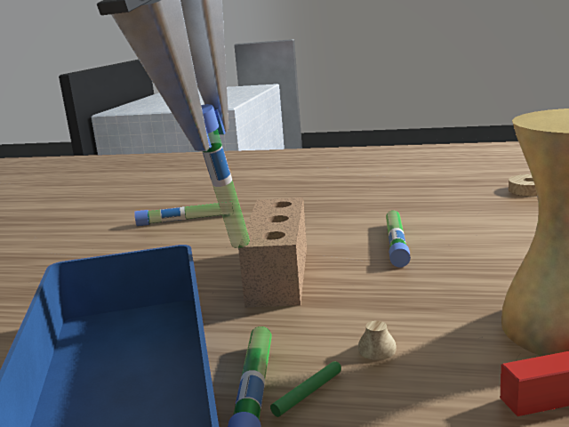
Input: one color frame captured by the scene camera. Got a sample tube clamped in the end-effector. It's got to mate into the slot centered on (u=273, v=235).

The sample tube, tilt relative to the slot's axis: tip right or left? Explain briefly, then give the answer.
Tip at x=240, y=243
50 mm back along its center line: x=221, y=178
If it were straight, that would be at x=232, y=170
The difference has a component of 11.8 px left
At about 1.59 px/mm, that's 11.8 / 1.59 = 7.4 mm
Its top leans asin(7.4 / 50) = 9° that way, so its tip points right
Final answer: Right

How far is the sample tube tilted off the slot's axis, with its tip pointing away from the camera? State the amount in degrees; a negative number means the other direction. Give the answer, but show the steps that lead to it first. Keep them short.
If it were straight, the sample tube would be seen about 70° from end-on
It's seen about 57° from end-on
Its top leans 70 - 57 = 13° closer to the camera, so its tip points farther from the camera
Final answer: 13

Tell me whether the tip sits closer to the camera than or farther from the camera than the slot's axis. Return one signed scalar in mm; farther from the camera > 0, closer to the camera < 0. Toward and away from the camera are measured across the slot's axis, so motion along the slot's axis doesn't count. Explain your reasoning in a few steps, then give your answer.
Tip at x=240, y=243, slot at x=273, y=235
Gap along the axis ≈ 1.7 mm
Pushed straight in, it lands at x=241, y=245
Its miss has a component of 6.8 px closer to the camera
Scale that way ≈ 0.51 px/mm
Offset = 6.8 / 0.51 = 13.3 mm
Final answer: -13.3

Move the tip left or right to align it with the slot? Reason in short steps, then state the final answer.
Tip at x=240, y=243, slot at x=273, y=235
Gap along the axis ≈ 1.7 mm
Pushed straight in, it lands at x=241, y=245
Its miss has a component of 33.5 px left
Scale that way ≈ 1.48 px/mm
Offset = 33.5 / 1.48 = 22.6 mm
Final answer: Right
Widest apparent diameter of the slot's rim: 24 px
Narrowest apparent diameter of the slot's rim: 8 px
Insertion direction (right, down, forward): [0.08, 0.95, 0.32]
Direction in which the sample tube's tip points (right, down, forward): [0.21, 0.83, 0.52]
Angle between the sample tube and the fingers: 0°
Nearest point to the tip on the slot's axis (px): x=273, y=233
